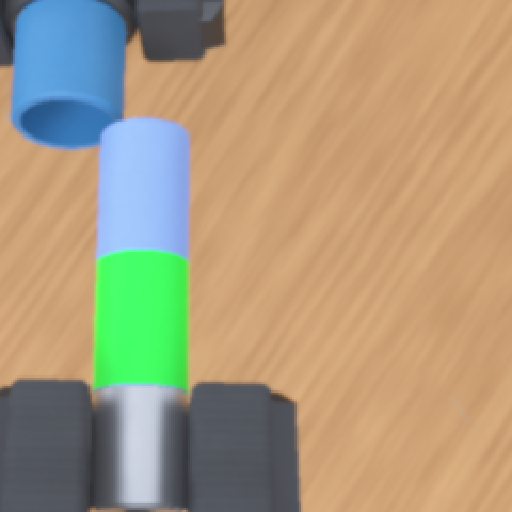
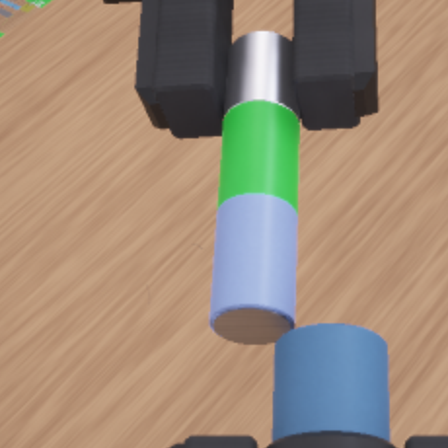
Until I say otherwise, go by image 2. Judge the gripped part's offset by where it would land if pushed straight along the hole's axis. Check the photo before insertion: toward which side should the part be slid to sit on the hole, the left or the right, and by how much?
The right, 9.7 mm
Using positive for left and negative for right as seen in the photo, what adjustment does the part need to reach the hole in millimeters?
-9.7 mm
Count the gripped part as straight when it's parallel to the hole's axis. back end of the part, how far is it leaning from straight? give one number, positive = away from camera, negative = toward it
+3°
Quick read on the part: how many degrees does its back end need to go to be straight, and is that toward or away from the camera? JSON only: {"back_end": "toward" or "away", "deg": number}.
{"back_end": "toward", "deg": 3}
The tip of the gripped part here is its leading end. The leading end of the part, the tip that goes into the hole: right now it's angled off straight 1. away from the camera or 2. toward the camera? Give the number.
2
